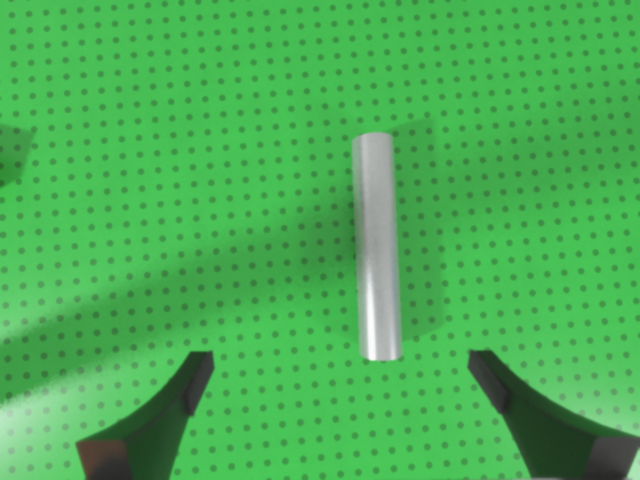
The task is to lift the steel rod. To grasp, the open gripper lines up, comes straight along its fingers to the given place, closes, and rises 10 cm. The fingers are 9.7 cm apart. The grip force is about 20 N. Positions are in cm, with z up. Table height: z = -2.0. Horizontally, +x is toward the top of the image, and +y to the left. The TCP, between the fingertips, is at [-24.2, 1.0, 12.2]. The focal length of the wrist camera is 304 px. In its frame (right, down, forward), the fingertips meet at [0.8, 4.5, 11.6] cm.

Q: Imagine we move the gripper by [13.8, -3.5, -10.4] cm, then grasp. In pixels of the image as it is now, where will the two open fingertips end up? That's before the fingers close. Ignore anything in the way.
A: [310, 122] and [440, 123]

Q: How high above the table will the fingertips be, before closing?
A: 3.8 cm

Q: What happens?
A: The fingers miss it, and close on air.

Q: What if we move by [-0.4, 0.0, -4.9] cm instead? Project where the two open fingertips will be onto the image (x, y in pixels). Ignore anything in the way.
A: [244, 336] and [423, 335]

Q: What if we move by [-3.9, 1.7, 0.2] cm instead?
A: [165, 468] and [427, 466]

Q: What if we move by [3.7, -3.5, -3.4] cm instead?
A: [308, 259] and [501, 259]

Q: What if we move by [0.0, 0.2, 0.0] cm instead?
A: [207, 359] and [461, 358]

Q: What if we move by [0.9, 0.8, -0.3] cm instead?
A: [196, 331] and [442, 331]

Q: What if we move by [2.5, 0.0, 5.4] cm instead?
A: [130, 323] and [591, 322]
